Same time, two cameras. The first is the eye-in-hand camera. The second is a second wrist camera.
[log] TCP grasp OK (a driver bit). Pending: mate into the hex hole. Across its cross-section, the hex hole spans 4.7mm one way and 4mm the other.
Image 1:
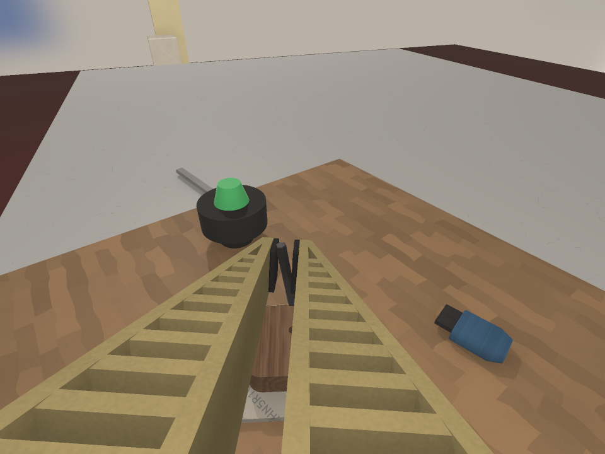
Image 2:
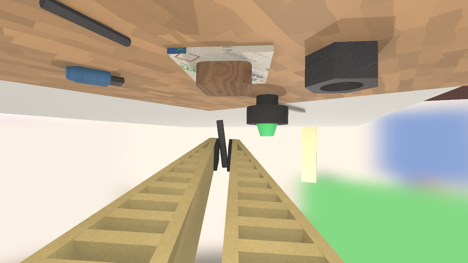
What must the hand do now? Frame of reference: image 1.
Swing the driver bit's back end 8 deg right and 3 deg to the near side, pivoting on its leading end. Turn it 15 deg clockwise, as seen from its back end. Then push it straight in.
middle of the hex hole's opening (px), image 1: (293, 329)
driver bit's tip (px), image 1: (292, 303)
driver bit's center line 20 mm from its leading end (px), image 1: (285, 267)
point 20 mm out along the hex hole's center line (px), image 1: (292, 300)
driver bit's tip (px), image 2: (219, 120)
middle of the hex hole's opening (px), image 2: (220, 91)
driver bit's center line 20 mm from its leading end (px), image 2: (223, 150)
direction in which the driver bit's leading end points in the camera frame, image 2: [-0.12, -0.99, -0.02]
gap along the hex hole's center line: 18.5 mm
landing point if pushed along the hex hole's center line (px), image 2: (220, 91)
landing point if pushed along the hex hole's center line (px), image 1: (293, 330)
